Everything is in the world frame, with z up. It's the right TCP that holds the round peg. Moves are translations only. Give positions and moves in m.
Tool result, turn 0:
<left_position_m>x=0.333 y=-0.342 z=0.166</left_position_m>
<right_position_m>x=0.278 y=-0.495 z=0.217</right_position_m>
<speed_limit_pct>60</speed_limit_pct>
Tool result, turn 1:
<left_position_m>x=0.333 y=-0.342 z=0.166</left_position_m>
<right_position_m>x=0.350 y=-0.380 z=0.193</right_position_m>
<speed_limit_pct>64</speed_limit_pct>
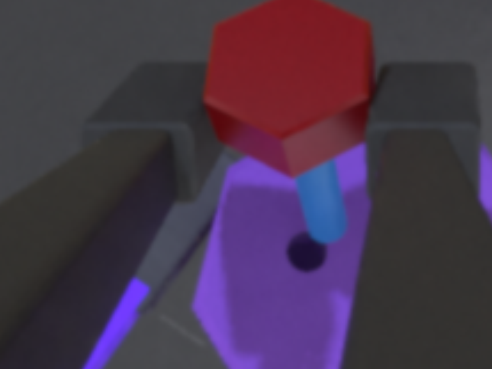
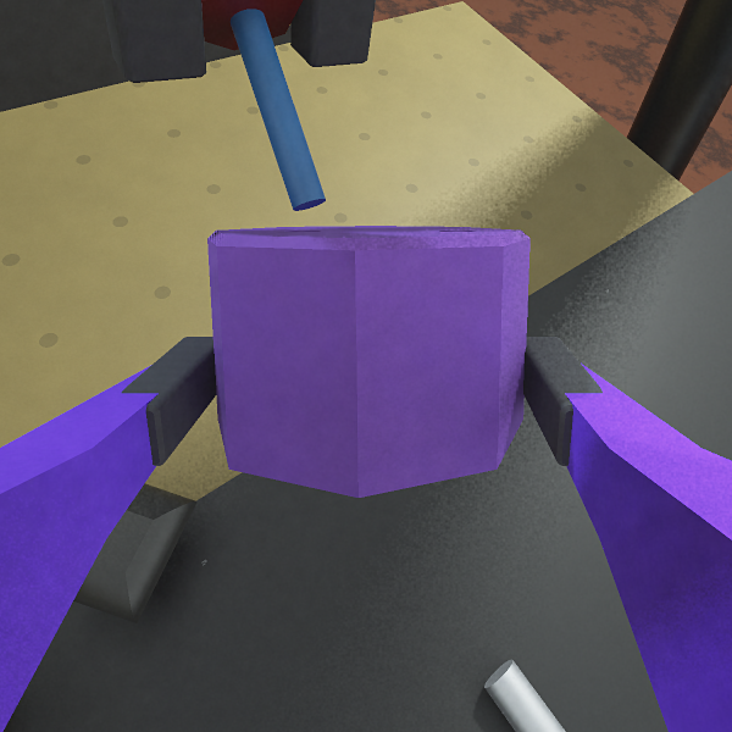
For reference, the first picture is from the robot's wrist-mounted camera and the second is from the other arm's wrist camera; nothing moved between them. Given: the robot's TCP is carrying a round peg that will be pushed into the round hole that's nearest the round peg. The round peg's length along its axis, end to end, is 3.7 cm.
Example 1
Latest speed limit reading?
64%
